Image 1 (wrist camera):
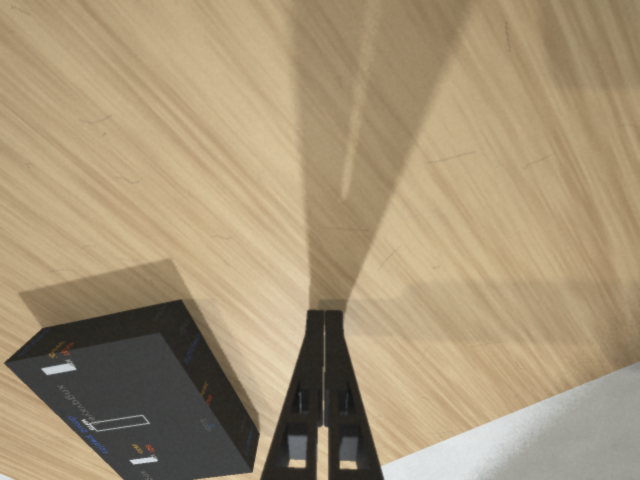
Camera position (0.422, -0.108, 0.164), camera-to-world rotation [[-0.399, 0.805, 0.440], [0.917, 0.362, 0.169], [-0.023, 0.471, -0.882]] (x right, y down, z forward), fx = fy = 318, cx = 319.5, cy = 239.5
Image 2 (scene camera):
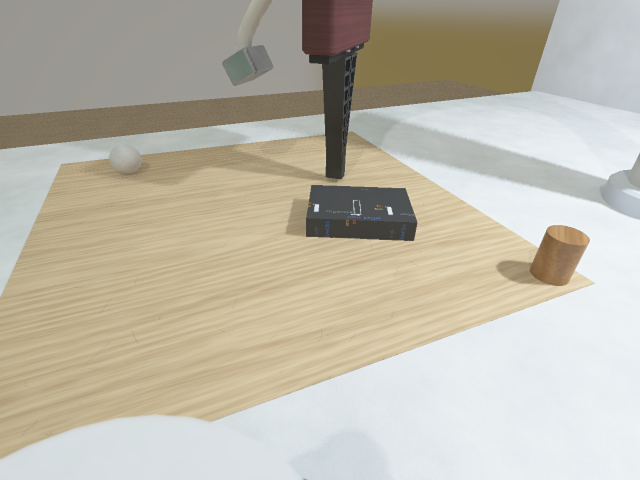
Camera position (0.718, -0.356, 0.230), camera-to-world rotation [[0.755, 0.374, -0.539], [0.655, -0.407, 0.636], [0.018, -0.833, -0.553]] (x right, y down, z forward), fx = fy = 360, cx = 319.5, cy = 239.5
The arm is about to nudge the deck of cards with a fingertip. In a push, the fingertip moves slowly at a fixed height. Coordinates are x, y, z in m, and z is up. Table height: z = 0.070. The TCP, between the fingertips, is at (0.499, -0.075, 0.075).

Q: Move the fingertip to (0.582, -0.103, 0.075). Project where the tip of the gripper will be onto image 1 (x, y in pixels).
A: (197, 429)

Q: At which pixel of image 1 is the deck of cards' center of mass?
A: (153, 404)

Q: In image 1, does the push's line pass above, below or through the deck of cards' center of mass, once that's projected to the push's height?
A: Below it

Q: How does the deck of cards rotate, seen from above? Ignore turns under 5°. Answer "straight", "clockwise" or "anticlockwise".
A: clockwise
